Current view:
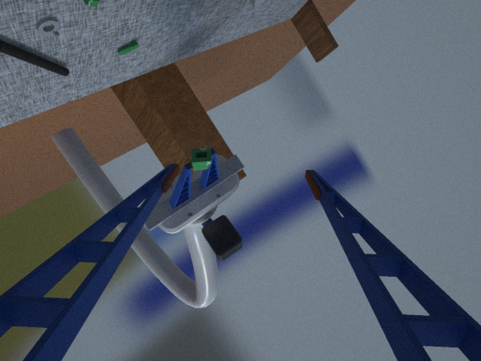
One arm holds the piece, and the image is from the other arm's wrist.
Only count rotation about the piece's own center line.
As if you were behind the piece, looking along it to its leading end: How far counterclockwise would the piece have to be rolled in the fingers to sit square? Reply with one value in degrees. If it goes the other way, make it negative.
-28
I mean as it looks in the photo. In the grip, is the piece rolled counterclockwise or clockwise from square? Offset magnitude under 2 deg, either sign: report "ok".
Clockwise
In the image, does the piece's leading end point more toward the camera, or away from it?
Toward
